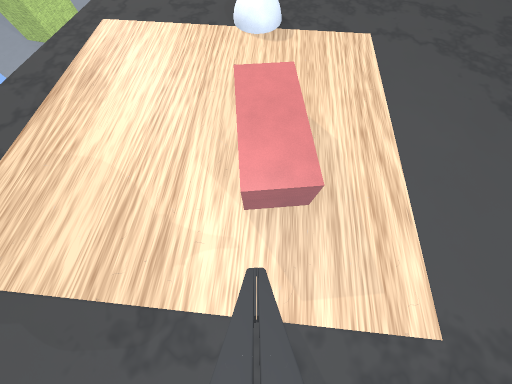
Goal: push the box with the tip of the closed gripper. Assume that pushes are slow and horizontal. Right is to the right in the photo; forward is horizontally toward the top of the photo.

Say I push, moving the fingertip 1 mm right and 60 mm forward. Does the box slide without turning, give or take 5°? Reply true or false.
true
